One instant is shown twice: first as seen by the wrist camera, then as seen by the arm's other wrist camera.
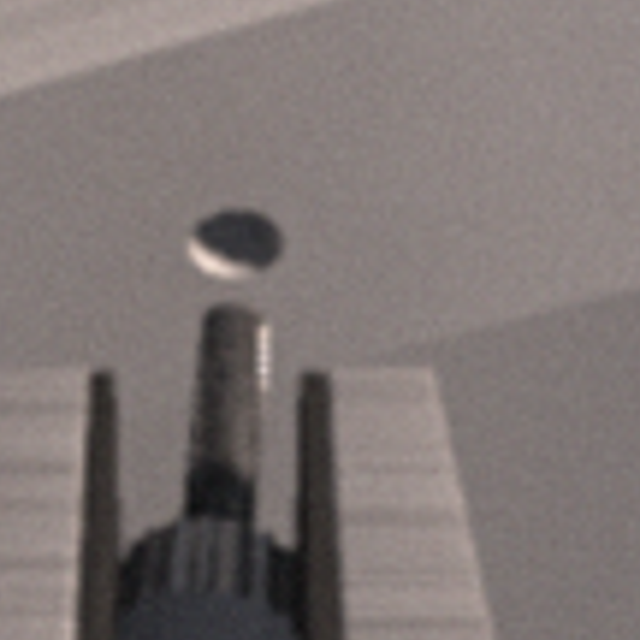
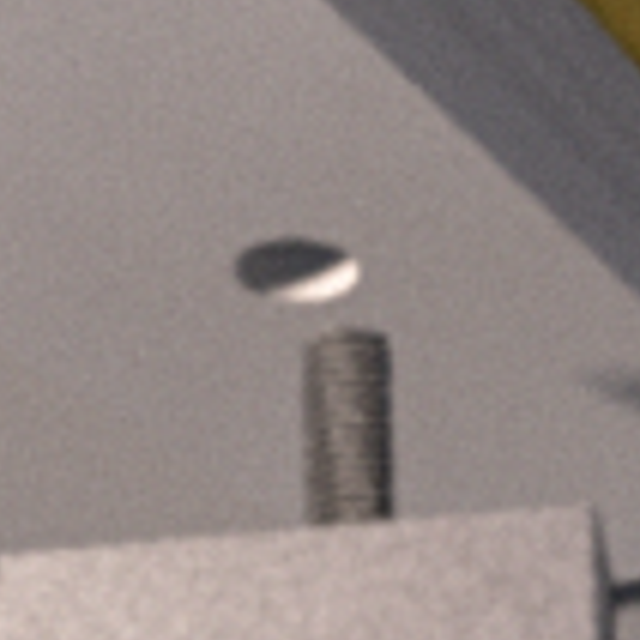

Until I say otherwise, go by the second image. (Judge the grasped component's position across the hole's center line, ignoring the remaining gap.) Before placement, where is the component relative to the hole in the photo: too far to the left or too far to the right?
It's too far to the right.

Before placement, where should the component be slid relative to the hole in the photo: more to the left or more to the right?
It should be slid more to the left.

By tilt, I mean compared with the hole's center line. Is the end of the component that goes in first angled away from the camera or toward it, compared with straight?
toward

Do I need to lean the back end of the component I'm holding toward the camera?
Yes.

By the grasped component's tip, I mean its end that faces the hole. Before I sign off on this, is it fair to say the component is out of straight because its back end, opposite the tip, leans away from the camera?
Yes
